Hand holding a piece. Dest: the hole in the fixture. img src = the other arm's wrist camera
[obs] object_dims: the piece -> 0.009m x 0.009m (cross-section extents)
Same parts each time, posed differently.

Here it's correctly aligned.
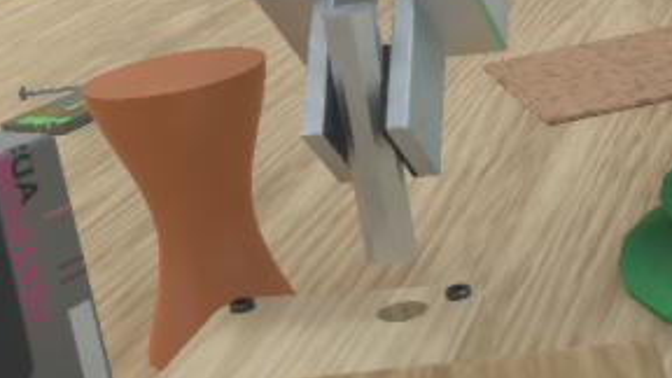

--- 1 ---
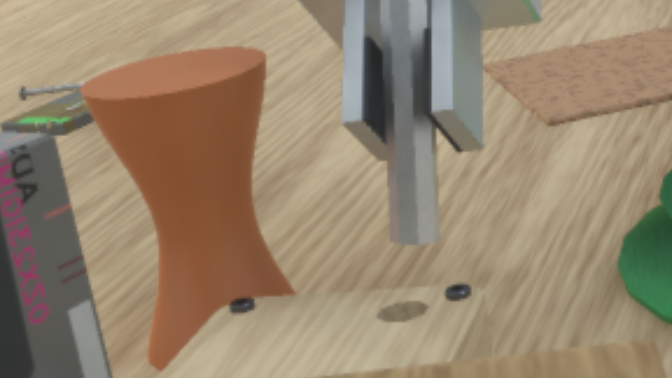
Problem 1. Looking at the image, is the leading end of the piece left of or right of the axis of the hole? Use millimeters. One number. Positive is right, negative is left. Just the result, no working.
5
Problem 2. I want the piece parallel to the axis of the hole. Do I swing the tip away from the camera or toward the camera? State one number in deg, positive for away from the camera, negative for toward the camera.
9
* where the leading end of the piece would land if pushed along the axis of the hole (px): [424, 293]

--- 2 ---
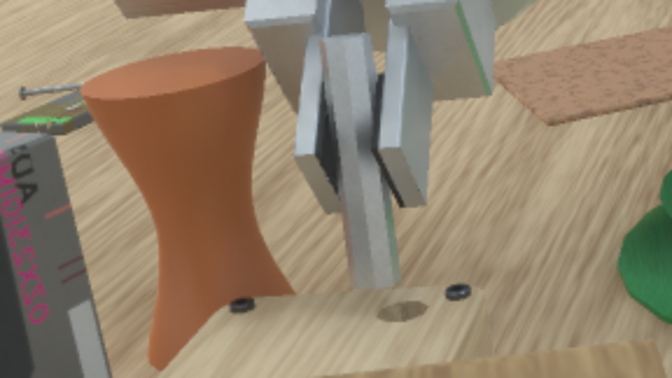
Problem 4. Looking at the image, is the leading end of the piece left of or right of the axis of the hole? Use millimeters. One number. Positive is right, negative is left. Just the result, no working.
-4
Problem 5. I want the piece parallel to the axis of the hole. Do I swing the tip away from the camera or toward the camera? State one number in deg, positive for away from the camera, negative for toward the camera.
7
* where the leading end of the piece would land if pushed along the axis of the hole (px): [380, 307]

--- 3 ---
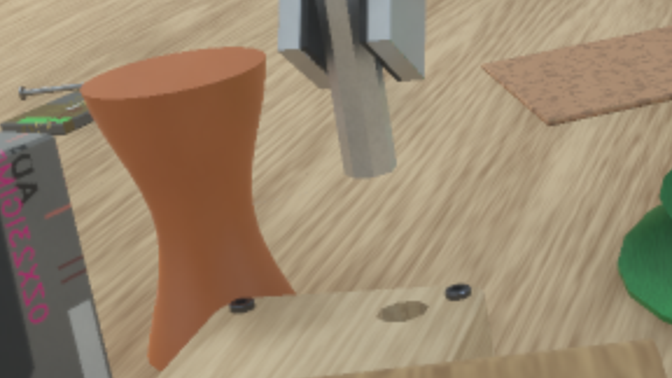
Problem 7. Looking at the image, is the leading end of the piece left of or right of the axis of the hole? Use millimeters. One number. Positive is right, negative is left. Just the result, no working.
-1
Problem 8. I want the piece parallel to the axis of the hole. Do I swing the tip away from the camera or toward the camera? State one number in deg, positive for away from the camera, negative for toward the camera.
-1
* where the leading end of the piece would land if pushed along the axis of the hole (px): [397, 319]

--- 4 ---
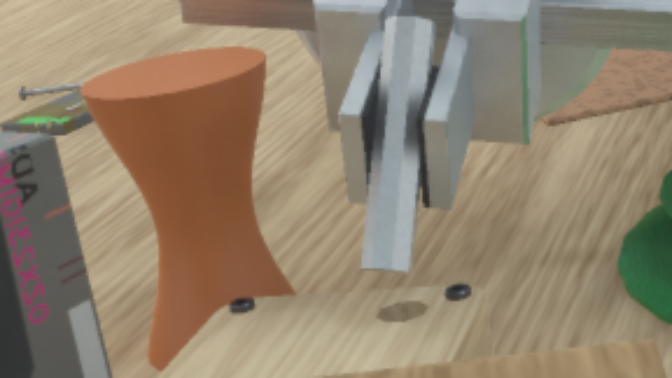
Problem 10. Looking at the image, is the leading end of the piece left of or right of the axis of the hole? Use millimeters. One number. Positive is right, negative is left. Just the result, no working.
-2
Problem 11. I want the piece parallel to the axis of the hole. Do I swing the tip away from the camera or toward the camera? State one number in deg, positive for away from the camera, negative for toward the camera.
25
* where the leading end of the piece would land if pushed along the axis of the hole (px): [395, 320]

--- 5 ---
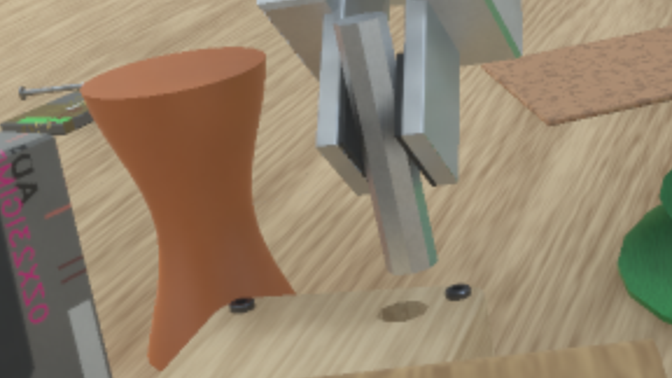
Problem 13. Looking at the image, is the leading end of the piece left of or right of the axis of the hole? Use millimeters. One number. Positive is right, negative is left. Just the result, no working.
3
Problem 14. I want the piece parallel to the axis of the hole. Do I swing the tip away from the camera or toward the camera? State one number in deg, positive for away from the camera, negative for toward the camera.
2
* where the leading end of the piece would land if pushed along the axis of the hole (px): [421, 314]

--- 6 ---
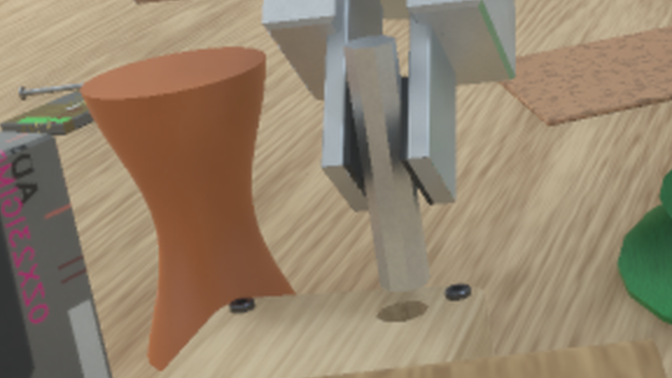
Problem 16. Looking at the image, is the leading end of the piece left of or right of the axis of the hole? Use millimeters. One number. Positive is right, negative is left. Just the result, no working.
2
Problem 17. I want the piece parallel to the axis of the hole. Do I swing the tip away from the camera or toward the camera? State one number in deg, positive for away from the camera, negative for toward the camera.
0
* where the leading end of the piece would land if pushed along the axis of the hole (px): [409, 302]

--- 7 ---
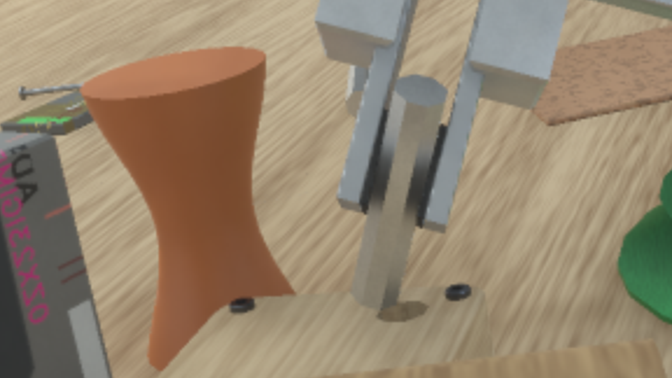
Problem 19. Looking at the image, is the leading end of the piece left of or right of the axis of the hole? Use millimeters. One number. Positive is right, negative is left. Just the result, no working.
-4
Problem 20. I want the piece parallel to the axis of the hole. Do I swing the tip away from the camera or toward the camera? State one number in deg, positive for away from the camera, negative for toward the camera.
-23
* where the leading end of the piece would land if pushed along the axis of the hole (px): [378, 312]
